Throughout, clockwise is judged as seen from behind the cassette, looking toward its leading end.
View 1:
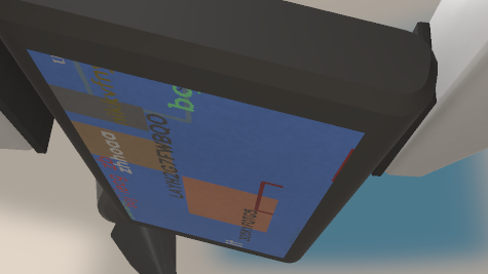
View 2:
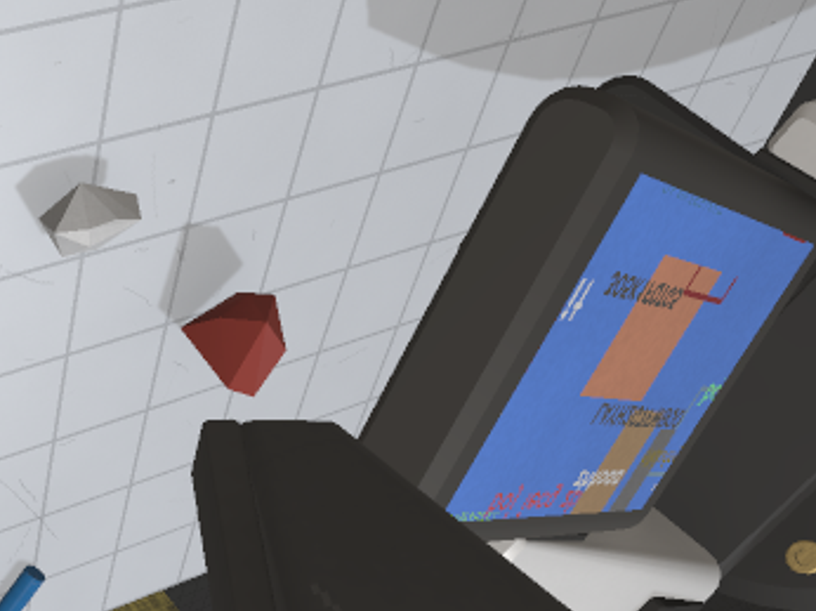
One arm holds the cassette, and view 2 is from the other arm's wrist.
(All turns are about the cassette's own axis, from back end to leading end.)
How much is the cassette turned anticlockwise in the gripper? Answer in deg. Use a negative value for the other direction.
-10
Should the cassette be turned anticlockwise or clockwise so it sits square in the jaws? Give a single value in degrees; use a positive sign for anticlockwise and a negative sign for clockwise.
10
